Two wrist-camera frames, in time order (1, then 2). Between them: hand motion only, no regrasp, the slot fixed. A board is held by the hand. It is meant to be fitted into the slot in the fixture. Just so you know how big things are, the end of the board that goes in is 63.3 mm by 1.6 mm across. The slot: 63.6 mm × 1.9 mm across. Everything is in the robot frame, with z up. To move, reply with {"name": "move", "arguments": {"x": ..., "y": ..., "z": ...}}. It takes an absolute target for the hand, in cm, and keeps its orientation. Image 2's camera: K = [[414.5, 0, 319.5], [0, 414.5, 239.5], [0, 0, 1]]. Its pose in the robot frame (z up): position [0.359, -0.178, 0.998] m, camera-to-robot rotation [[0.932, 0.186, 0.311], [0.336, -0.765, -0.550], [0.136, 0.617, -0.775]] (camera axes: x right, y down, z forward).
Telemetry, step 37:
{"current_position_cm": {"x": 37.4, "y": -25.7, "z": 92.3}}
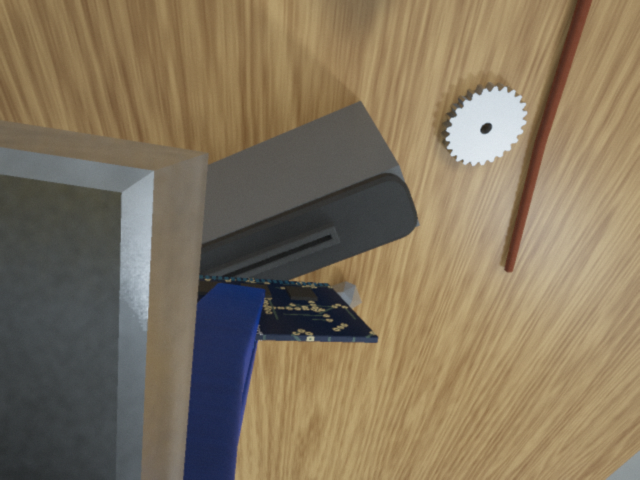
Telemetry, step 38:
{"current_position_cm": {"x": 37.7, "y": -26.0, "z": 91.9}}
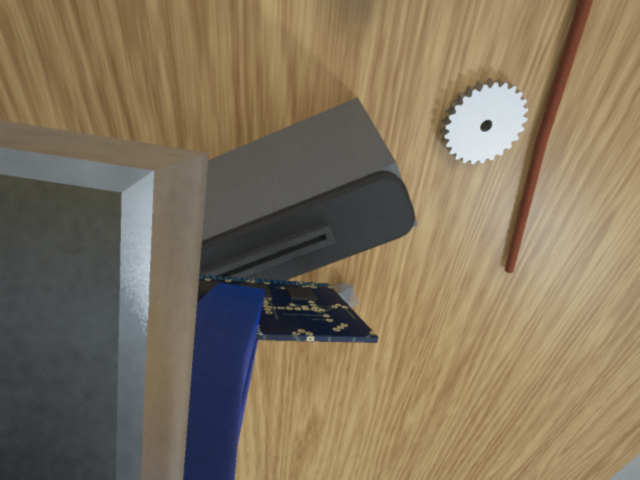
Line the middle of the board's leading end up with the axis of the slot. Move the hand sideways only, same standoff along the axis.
{"name": "move", "arguments": {"x": 37.7, "y": -26.0, "z": 91.9}}
